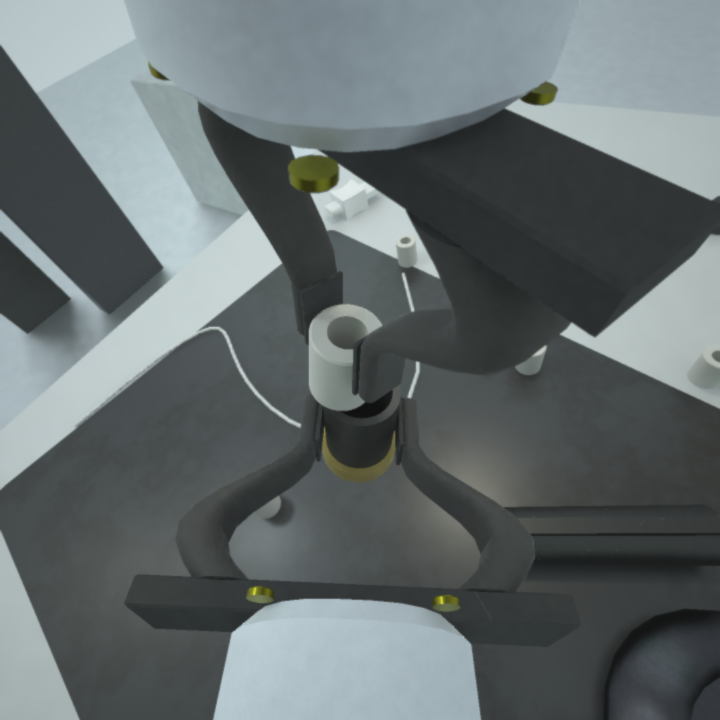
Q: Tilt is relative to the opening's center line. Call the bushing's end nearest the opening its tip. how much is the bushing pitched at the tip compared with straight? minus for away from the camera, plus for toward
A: -5°
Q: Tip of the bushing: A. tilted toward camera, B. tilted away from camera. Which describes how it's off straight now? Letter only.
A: B
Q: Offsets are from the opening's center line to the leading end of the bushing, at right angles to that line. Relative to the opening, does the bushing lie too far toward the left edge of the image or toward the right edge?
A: It lies too far toward the left edge.
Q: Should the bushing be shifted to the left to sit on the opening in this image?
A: No
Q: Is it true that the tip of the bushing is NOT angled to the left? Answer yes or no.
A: no
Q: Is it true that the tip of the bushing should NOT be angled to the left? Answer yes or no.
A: yes
